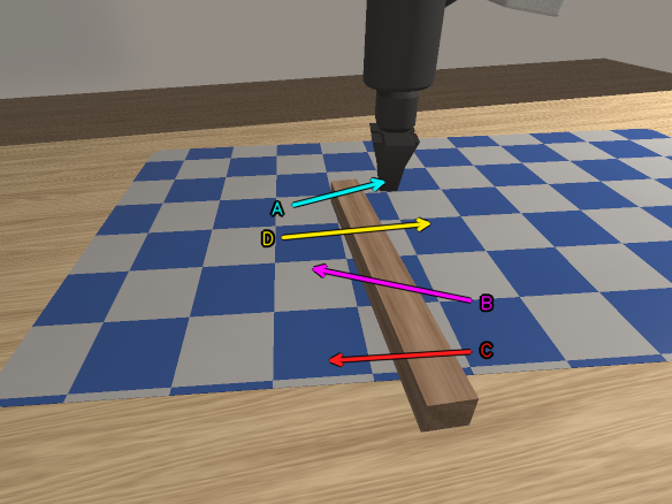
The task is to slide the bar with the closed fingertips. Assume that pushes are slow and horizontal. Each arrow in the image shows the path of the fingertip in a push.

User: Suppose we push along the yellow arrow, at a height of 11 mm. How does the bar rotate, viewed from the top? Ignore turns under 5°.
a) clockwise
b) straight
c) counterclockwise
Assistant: a
